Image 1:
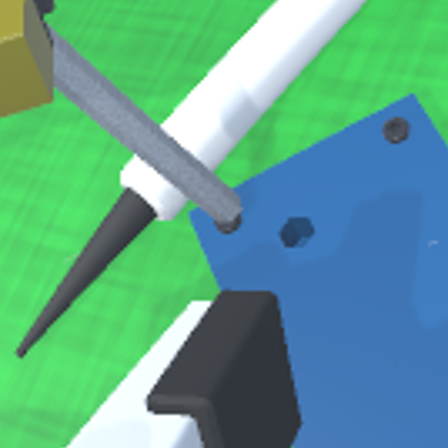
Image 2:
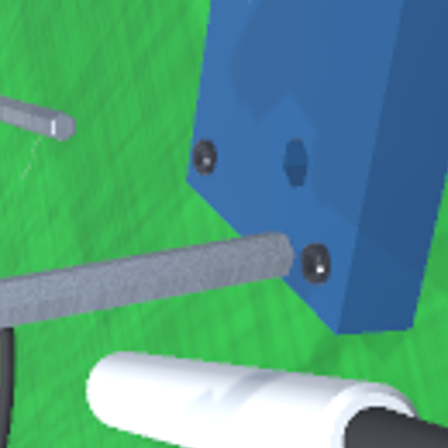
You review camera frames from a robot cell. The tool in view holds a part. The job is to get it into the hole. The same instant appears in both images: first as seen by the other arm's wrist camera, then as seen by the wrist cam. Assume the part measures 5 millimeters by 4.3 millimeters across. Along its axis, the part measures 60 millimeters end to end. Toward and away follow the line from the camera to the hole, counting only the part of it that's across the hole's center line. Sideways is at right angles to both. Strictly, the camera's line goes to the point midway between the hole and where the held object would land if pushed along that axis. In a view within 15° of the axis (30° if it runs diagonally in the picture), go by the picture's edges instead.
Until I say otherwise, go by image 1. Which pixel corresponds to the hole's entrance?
(296, 232)
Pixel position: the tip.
(229, 209)
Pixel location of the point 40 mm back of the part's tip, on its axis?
(67, 70)
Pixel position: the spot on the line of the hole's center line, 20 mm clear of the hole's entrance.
(253, 157)
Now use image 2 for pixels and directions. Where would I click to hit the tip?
(281, 252)
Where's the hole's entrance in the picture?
(295, 162)
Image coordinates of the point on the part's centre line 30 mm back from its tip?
(23, 299)
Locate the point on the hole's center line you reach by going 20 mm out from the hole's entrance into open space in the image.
(115, 173)
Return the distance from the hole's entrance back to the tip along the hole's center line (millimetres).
4 mm
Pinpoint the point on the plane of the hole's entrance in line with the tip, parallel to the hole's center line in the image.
(317, 250)
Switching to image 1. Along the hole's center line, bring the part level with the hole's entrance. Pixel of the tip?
(238, 222)
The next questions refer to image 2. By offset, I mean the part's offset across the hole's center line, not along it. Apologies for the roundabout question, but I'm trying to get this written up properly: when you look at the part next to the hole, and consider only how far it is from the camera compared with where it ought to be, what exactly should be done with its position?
Move it farther from the camera
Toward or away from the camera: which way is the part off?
Toward the camera
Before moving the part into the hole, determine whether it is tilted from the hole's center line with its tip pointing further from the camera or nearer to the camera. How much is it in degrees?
further, 10 degrees
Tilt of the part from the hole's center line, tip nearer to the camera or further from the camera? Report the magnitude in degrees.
further, 10 degrees
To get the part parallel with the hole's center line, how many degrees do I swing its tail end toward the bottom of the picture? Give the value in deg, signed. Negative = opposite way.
-5
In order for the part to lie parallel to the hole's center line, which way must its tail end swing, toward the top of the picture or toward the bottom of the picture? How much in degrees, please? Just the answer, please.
up, 5 degrees
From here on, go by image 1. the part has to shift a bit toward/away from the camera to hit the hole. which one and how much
toward, 7 mm
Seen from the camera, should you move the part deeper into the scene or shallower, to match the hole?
Shallower
